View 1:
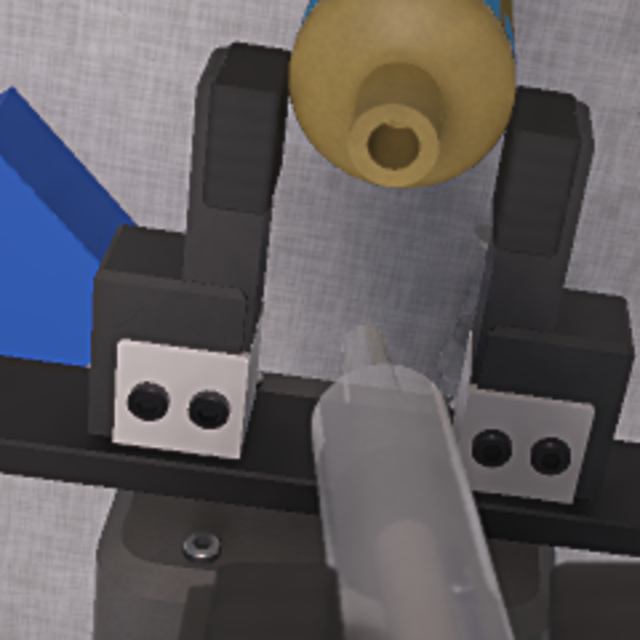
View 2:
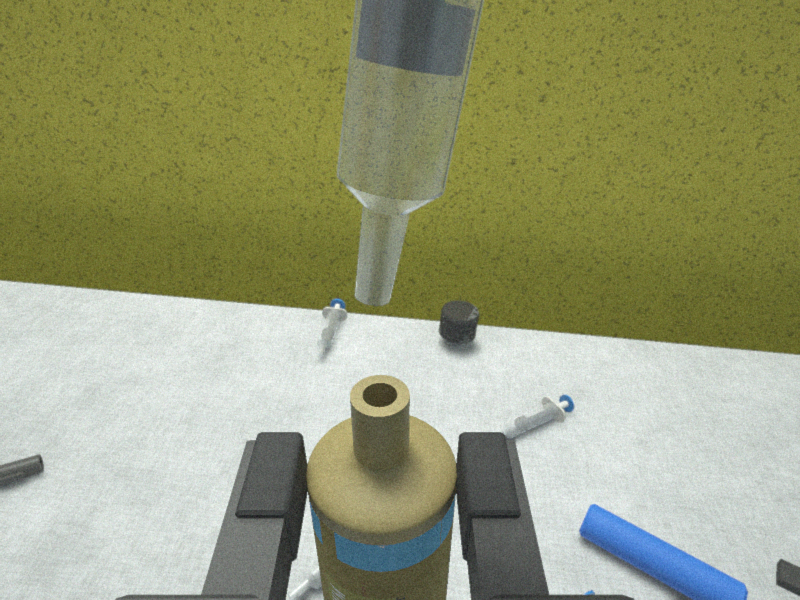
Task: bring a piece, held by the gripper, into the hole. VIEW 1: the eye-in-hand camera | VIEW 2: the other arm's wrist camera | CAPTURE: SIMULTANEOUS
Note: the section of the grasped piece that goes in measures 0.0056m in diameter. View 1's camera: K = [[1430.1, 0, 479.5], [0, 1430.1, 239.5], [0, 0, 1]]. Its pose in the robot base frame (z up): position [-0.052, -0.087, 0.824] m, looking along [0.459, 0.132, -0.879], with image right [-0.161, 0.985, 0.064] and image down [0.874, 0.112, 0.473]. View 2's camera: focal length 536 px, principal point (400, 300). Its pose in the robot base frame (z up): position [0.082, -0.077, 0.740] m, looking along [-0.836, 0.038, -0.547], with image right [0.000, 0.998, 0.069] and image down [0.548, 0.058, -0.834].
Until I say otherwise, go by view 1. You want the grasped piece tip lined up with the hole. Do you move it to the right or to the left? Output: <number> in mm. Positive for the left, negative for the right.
-0.1

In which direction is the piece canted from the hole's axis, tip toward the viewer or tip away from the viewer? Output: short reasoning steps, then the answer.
Tip at (363, 344)
30 mm back along its center line: (399, 520)
If it were straight, that would be at (335, 540)
The difference has a component of 24.2 px toward the viewer
At about 9.74 px/mm, that's 24.2 / 9.74 = 2.5 mm
Its rear end leans asin(2.5 / 30) = 5° that way, so its tip points away from the viewer
Answer: away

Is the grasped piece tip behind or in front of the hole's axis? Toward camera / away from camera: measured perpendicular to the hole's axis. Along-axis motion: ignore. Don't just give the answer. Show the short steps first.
View 1: tip at (363, 344), hole at (393, 146)
View 2: tip at (372, 296), hole at (379, 394)
Let g be the gap along the axis, d the offset away from view 1's camera, and s the offset to the right in view 1
s ≈ -0.1 mm
In view 1 it looks 20.0 mm out along the axis: 0.41 g + 0.91 d = 20.0
In view 2 it looks 12.3 mm out along the axis: 0.73 g - 0.69 d - 0.03 s = 12.3
Solving: g = 26.4 mm, d = 10.1 mm
Answer: behind

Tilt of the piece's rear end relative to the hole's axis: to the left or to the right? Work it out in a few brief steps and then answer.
Tip at (363, 344)
30 mm back along its center line: (399, 520)
If it were straight, that would be at (335, 540)
The difference has a component of 60.3 px to the right
At about 12.35 px/mm, that's 60.3 / 12.35 = 4.9 mm
Its rear end leans asin(4.9 / 30) = 9° that way, so its tip points to the left
Answer: right
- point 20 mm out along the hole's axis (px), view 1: (381, 227)
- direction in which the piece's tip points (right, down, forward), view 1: [-0.17, -0.41, 0.90]
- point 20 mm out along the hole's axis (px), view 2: (377, 295)
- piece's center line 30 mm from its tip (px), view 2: (413, 38)
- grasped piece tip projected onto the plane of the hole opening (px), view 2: (377, 440)
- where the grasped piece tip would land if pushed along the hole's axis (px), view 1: (381, 224)

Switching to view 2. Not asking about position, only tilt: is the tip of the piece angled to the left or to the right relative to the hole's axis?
left

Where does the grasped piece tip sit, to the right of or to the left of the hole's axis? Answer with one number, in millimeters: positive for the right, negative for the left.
-0.6

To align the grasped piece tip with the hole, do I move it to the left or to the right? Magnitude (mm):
right, 0.6 mm

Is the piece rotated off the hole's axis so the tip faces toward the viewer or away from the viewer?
toward

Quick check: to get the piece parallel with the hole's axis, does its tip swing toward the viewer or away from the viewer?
away
